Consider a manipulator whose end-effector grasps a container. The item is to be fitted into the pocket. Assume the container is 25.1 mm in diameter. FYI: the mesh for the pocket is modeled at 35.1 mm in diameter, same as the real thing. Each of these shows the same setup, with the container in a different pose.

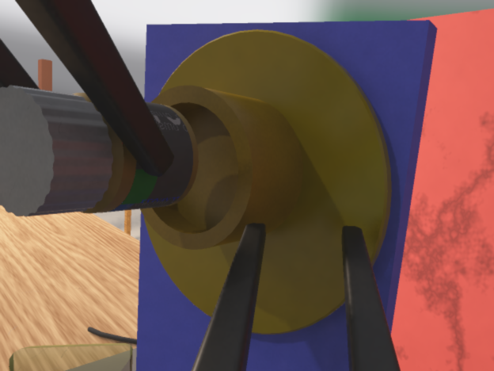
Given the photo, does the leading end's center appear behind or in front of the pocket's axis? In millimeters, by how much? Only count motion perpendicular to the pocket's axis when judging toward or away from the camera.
0.3 mm in front
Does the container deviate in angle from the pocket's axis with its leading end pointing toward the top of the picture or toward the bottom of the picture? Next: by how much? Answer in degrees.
0°
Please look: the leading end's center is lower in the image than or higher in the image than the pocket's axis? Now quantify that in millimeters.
3.4 mm higher
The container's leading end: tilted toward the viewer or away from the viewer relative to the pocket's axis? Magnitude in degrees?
0°

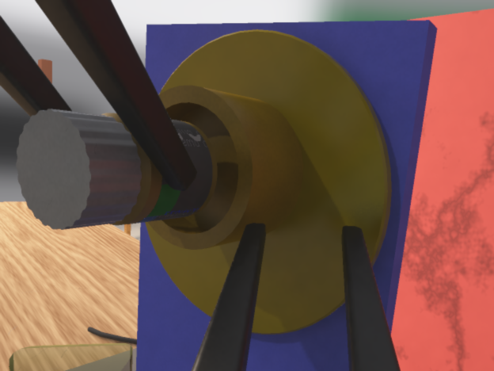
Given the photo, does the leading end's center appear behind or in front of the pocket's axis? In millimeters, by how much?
0.0 mm
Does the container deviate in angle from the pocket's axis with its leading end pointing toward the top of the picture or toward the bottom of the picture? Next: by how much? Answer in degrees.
0°
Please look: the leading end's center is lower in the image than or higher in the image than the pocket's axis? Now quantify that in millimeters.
0.0 mm
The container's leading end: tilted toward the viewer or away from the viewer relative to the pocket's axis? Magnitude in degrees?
0°

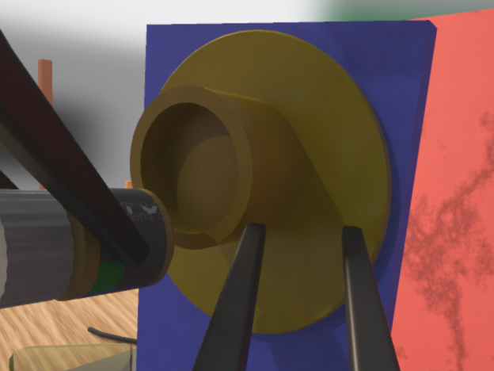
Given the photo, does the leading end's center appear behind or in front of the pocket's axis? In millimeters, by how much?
5.8 mm behind
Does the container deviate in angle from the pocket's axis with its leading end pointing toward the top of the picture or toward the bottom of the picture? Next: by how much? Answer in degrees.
4° down
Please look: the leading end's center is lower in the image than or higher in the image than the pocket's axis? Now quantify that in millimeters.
16.9 mm lower
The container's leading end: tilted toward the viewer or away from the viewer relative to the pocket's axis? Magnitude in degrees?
7° toward

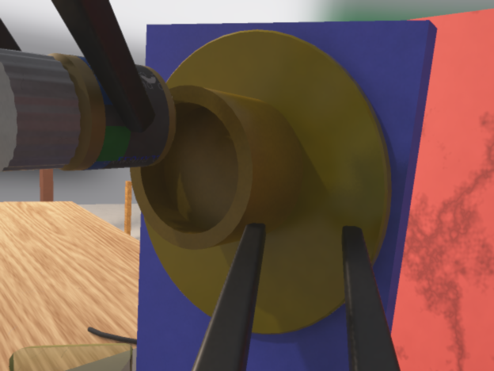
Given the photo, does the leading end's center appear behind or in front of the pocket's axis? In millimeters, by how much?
7.4 mm behind
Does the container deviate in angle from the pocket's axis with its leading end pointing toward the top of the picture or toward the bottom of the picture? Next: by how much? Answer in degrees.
3° up
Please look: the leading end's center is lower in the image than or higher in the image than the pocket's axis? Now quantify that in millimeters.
13.1 mm higher
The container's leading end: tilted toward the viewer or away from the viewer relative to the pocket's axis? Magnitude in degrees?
6° toward

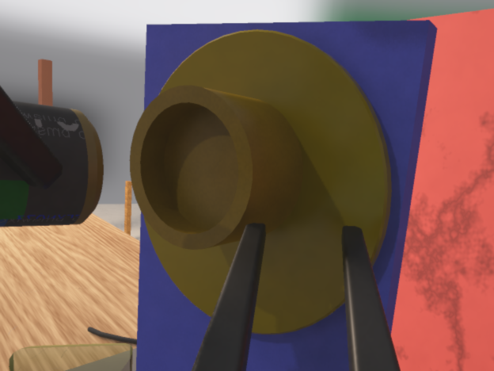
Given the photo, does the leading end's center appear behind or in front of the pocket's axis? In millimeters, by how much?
5.0 mm behind
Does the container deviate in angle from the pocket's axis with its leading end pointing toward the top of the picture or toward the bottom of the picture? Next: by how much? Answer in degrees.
3° down
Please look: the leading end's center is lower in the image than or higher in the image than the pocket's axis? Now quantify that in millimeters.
0.4 mm higher
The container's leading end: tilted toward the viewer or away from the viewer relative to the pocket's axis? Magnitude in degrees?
16° toward

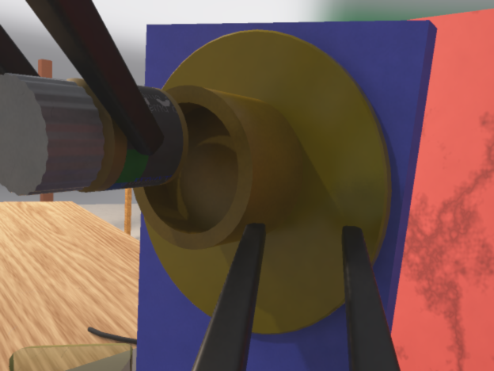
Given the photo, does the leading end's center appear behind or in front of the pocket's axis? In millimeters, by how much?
6.5 mm behind
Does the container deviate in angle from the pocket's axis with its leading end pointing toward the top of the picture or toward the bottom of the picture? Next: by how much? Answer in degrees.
3° up
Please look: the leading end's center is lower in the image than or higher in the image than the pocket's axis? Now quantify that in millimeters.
8.3 mm higher
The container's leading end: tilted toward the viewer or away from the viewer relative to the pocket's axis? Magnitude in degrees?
2° toward
